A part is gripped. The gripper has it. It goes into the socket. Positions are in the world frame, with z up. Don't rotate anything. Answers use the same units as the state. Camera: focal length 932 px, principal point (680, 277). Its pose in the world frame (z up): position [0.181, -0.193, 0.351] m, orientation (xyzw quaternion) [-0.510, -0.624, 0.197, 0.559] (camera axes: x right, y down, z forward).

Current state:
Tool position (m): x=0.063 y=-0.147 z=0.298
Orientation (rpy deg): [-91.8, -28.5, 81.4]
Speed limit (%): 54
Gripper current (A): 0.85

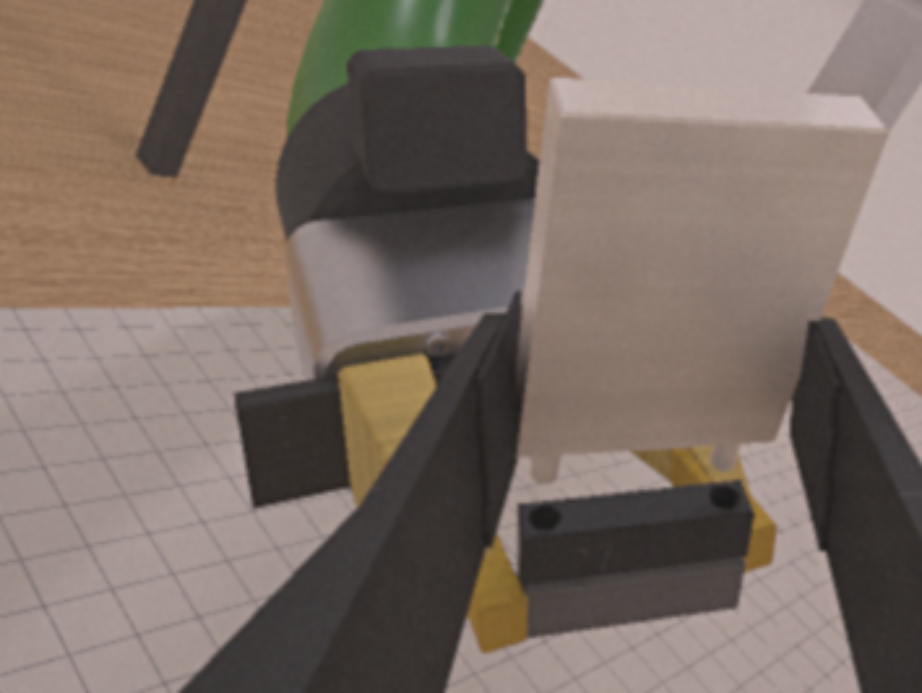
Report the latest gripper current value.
0.85 A
